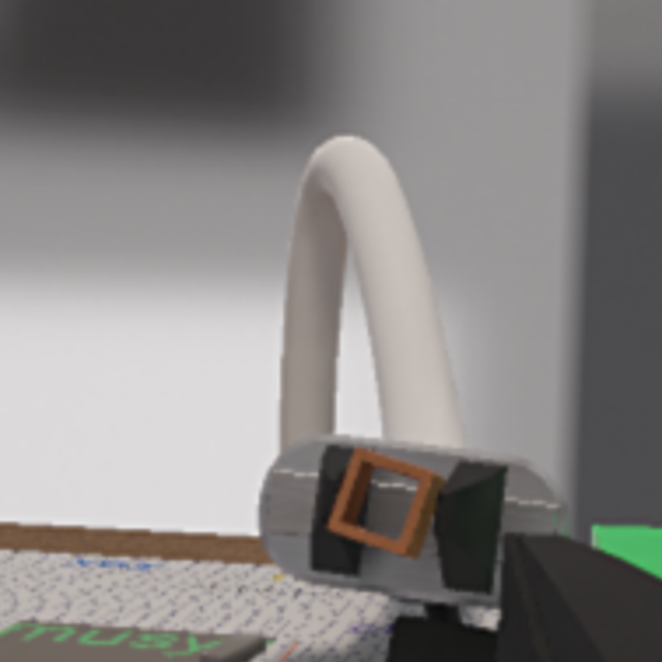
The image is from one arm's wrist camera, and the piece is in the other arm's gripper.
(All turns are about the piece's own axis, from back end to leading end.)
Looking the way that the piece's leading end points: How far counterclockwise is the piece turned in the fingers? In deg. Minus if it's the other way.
+12.0
